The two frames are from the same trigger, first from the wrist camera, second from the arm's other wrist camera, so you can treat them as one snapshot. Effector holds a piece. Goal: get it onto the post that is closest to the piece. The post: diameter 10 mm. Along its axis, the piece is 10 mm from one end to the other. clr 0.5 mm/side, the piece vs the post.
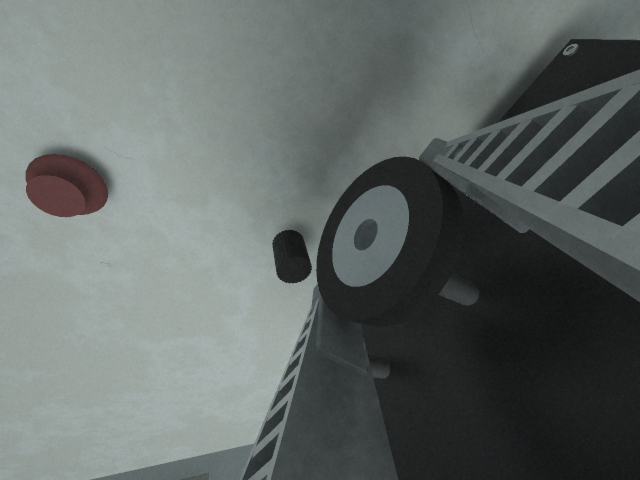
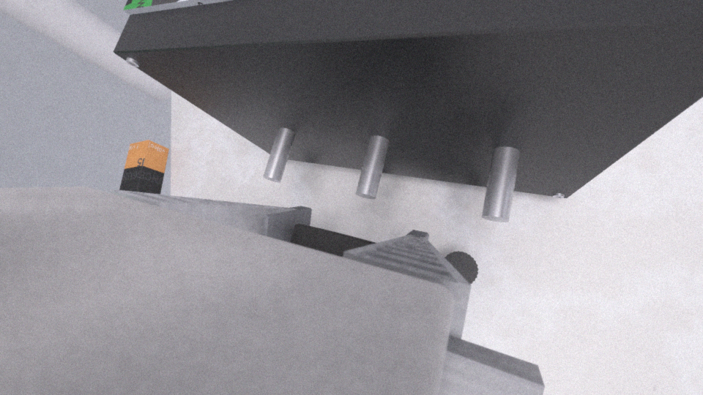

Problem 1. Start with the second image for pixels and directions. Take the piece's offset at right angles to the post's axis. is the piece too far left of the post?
yes

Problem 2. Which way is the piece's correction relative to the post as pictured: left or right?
Right

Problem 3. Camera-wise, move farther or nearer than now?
Nearer

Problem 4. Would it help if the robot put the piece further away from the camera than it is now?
No
